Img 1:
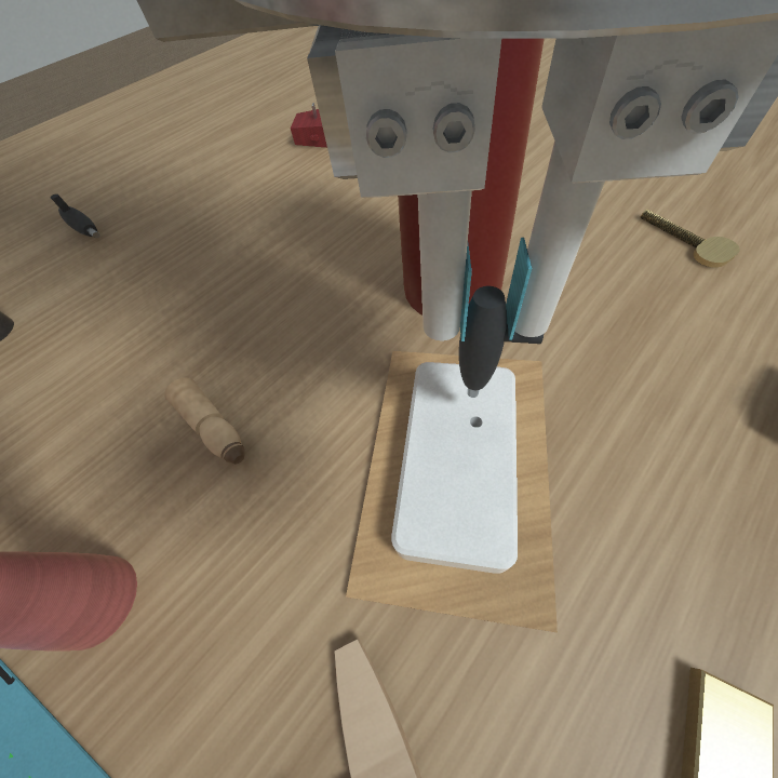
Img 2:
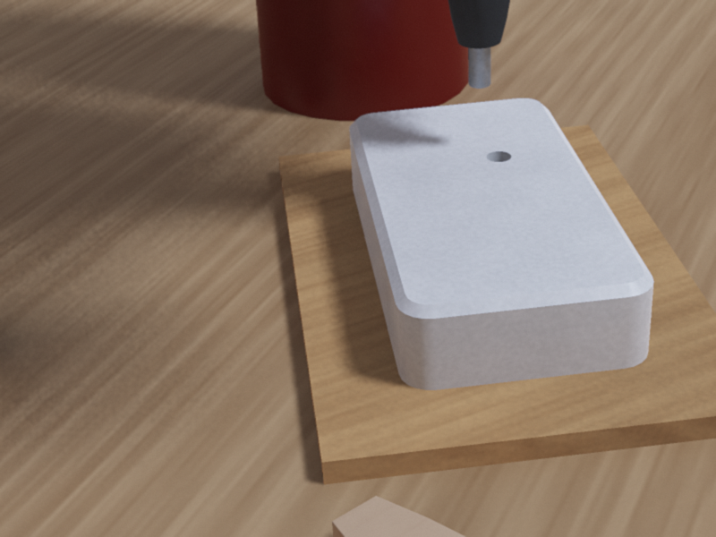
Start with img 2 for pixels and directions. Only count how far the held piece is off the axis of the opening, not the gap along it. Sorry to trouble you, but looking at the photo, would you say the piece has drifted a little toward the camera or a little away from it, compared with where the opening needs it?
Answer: away
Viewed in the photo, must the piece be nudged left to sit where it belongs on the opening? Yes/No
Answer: No
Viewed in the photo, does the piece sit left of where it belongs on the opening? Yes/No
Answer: Yes
